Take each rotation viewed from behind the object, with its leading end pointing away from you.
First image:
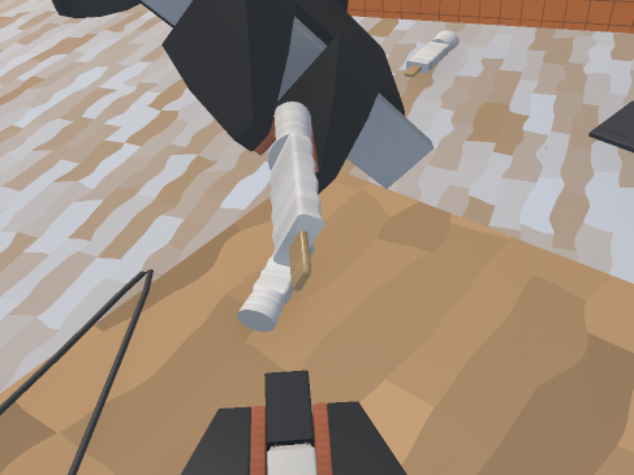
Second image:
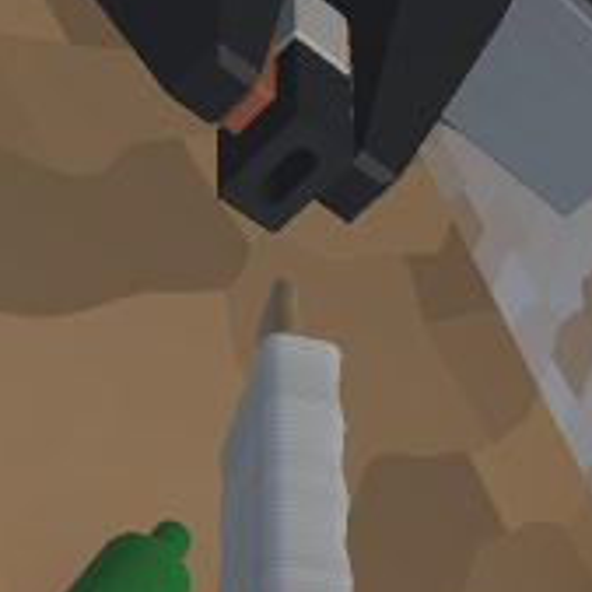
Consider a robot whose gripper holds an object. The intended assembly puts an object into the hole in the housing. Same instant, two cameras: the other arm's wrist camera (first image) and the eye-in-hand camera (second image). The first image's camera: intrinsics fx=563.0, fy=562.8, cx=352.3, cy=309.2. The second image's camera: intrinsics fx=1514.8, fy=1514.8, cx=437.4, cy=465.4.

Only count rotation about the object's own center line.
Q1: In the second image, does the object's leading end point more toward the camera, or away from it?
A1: Away
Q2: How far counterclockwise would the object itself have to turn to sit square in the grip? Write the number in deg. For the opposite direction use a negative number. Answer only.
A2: +16
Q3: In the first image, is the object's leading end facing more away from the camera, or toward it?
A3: Toward
